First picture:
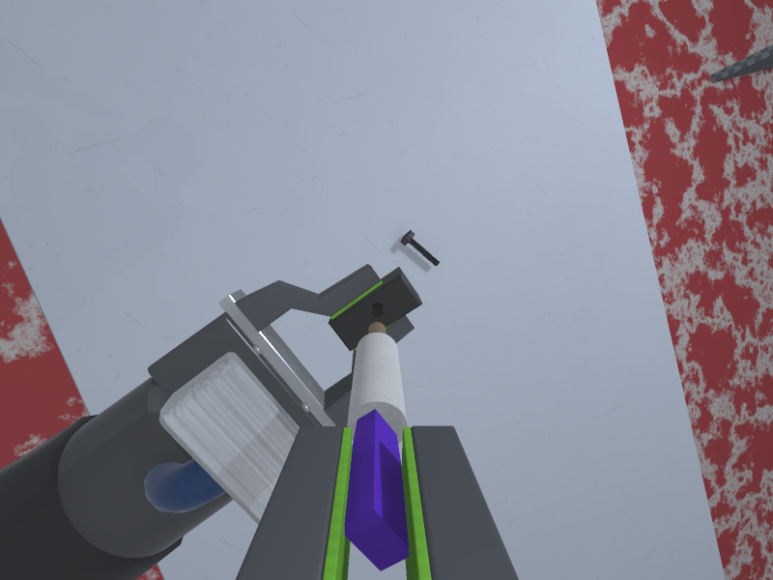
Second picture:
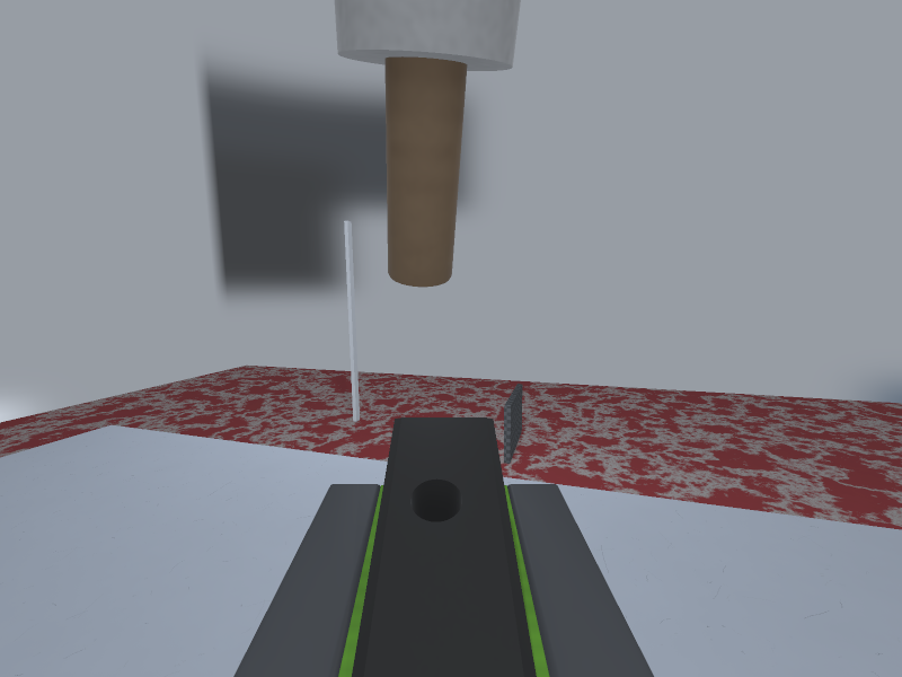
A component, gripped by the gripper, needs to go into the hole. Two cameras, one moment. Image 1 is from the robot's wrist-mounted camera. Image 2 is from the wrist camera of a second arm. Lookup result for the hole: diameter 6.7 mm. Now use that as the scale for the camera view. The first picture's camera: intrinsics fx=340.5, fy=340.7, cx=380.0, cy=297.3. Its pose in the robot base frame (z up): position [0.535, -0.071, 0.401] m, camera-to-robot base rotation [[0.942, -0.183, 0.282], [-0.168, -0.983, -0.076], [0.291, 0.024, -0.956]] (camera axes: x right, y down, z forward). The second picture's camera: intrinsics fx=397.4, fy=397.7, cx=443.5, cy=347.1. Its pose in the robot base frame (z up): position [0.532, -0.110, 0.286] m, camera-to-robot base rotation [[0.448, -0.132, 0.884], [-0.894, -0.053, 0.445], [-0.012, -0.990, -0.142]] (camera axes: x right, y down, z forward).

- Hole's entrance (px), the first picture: (377, 310)
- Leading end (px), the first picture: (377, 329)
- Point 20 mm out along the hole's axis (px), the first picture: (377, 325)
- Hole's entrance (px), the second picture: (436, 499)
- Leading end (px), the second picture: (420, 275)
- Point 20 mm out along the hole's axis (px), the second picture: (434, 366)
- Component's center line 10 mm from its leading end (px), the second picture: (423, 158)
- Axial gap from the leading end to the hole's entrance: 29.5 mm
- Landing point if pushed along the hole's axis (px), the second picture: (426, 493)
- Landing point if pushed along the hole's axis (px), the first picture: (377, 306)

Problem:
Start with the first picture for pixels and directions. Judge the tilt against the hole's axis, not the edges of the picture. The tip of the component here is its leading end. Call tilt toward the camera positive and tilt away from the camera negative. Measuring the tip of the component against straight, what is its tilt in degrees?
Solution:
+4°

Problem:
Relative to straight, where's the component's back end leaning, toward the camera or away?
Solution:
It's leaning away from the camera.

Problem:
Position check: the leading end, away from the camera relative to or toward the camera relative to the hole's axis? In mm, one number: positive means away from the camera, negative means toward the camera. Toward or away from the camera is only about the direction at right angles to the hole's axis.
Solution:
-1.6

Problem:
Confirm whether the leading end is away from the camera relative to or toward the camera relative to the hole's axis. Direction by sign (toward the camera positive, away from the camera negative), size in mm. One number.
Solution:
1.6

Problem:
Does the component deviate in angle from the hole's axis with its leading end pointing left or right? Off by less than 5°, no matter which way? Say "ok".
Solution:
ok

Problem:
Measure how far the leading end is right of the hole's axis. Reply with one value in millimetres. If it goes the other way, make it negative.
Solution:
0.0

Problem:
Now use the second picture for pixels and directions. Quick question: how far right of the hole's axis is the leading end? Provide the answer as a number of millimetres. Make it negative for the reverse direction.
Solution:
-1.3

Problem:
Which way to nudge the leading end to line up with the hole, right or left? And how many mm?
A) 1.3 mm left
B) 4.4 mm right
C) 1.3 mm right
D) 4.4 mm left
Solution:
C
